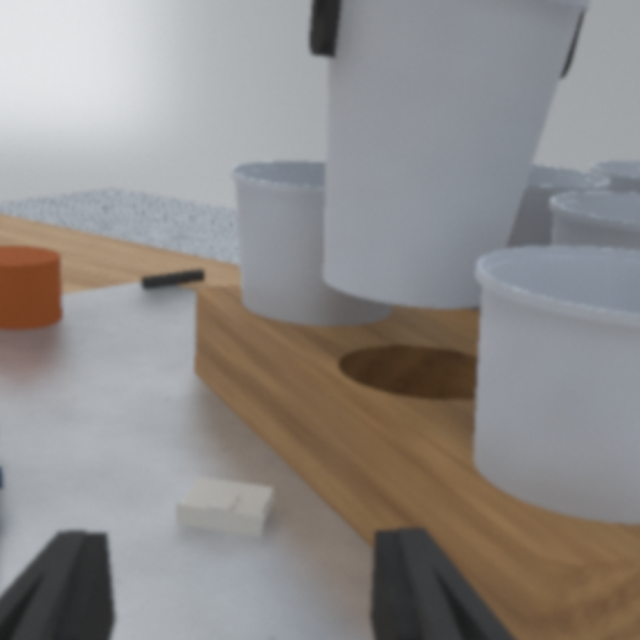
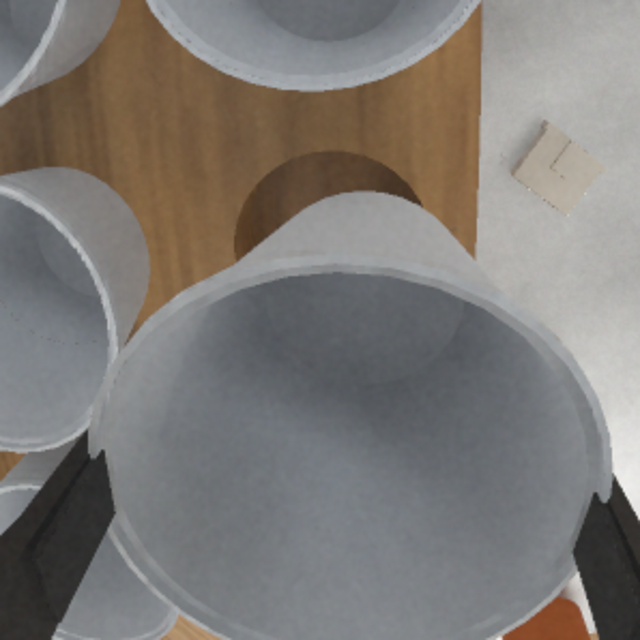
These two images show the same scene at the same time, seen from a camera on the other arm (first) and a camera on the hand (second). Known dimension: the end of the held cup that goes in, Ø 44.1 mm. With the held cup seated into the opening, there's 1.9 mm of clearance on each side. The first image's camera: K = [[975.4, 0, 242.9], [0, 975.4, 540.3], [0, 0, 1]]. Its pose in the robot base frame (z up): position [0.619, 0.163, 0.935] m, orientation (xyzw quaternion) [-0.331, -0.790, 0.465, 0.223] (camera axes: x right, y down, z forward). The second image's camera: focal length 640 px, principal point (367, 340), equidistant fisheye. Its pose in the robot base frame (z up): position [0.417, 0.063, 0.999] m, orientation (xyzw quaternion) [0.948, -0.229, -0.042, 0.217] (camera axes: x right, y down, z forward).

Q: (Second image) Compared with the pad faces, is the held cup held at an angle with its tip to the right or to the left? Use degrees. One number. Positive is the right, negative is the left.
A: 0

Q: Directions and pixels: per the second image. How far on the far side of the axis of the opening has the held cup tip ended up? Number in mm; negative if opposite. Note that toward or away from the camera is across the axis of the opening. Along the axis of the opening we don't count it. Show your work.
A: The second image: tip at (364, 294), opening at (332, 248)
The first image: tip at (405, 286), opening at (424, 370)
Let g be the gap along the axis, d the offset away from the second image's camera, and s the offset to the right in the second image
s ≈ 7.5 mm
In the second image it looks 8.8 mm out along the axis: 0.3 g + 0.95 d - 0.08 s = 8.8
In the first image it looks 21.3 mm out along the axis: 0.95 g + 0.26 d - 0.15 s = 21.3
Solving: g = 22.9 mm, d = 2.7 mm
=> 2.7

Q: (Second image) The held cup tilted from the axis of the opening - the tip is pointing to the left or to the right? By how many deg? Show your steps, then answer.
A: Tip at (364, 294)
50 mm back along its center line: (353, 423)
If it were straight, that would be at (370, 425)
The difference has a component of 17.1 px to the left
At about 7.18 px/mm, that's 17.1 / 7.18 = 2.4 mm
Its tail end leans asin(2.4 / 50) = 3° that way, so its tip points to the right
=> 3° right
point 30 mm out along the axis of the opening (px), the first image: (439, 260)
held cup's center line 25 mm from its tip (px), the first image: (422, 188)
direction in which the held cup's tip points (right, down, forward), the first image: [-0.09, 0.89, 0.46]
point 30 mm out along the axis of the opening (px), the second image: (327, 293)
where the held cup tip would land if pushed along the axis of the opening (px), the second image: (363, 260)
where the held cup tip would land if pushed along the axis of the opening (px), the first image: (395, 369)

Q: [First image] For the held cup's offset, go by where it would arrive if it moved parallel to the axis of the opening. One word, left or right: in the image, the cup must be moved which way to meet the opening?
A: right

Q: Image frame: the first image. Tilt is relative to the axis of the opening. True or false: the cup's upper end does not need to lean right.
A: true

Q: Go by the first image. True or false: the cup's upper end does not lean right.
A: false
